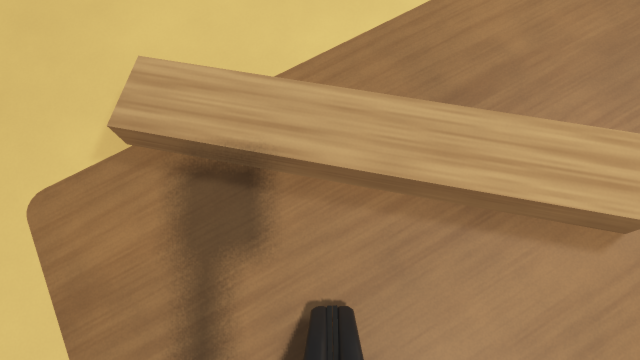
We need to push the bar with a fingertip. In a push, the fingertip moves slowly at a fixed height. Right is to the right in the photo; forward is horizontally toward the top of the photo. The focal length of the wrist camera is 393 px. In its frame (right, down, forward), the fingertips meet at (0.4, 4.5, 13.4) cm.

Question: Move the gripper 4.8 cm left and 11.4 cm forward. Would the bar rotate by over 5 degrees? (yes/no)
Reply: yes
